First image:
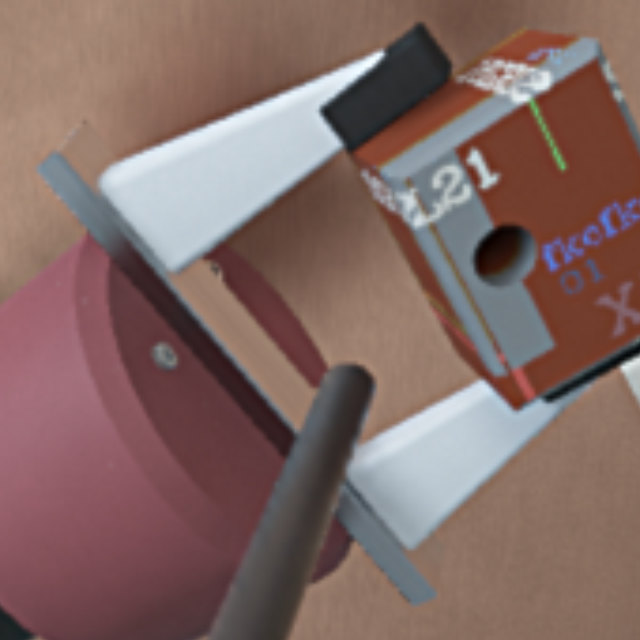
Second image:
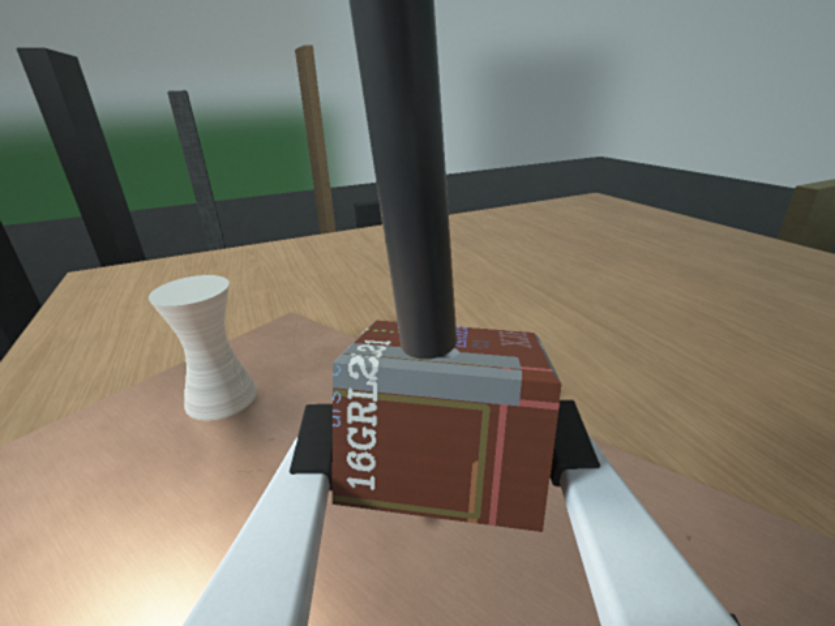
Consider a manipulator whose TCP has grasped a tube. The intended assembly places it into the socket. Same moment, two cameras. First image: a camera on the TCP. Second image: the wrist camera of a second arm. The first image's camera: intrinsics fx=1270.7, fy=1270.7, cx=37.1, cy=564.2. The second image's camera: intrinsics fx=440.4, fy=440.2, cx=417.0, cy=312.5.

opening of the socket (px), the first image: (504, 256)
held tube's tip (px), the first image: (348, 387)
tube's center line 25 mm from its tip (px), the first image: (319, 461)
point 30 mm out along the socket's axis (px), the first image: (580, 306)
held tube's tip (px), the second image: (428, 341)
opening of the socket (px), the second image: (436, 351)
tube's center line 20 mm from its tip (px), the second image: (413, 202)
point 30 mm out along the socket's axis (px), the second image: (445, 203)
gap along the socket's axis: 10.4 mm
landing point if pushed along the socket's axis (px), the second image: (425, 410)
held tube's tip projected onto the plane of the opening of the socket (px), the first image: (334, 367)
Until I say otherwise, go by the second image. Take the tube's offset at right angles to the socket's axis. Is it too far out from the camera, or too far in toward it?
Too far in toward the camera, 29.0 mm.
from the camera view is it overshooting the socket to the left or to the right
to the left
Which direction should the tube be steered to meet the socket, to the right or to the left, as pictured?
It should be steered to the right.
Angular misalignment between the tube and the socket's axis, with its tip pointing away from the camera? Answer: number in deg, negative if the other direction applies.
20
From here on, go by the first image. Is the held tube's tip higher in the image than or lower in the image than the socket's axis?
lower
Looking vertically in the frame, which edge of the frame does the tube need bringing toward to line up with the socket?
The top edge
